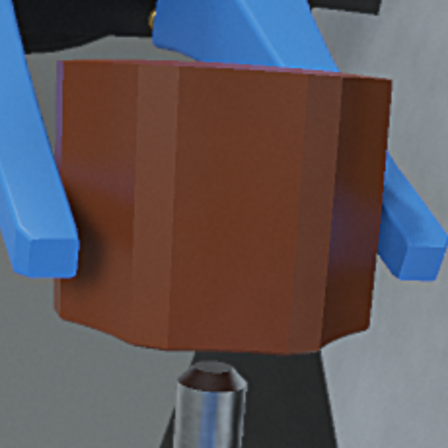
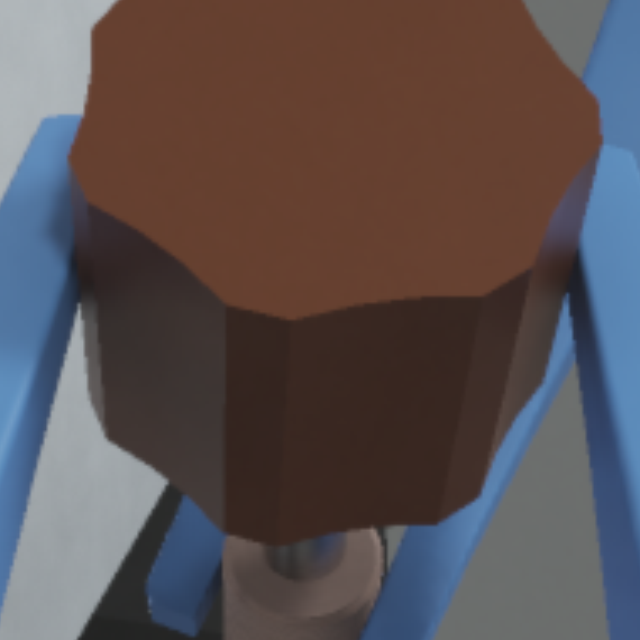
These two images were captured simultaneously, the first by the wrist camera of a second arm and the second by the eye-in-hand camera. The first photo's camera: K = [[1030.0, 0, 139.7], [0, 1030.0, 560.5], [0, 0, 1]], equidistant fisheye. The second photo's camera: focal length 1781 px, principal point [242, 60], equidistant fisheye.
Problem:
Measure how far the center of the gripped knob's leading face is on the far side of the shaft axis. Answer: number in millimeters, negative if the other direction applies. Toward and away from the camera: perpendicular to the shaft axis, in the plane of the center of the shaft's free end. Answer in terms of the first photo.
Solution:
+1.3
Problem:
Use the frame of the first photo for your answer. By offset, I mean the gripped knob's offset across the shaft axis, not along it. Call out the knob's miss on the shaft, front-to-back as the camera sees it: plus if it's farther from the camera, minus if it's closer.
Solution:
+1.3 mm
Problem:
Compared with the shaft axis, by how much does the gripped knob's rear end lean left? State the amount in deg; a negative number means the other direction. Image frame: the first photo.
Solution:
+1
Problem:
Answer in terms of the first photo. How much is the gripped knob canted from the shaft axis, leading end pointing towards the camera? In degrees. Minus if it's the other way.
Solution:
-1
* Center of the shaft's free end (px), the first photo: [212, 366]
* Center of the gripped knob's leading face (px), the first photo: [211, 310]
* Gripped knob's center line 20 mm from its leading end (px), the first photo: [223, 94]
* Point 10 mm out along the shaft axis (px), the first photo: [220, 261]
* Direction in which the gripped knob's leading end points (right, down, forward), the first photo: [-0.03, 0.88, 0.48]
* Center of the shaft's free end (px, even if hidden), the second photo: [313, 379]
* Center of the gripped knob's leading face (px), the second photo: [314, 352]
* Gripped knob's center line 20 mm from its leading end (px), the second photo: [331, 138]
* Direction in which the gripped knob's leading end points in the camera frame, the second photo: [-0.02, 0.71, 0.71]
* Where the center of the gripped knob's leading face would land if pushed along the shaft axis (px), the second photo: [312, 397]
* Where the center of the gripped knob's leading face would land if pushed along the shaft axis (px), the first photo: [208, 362]
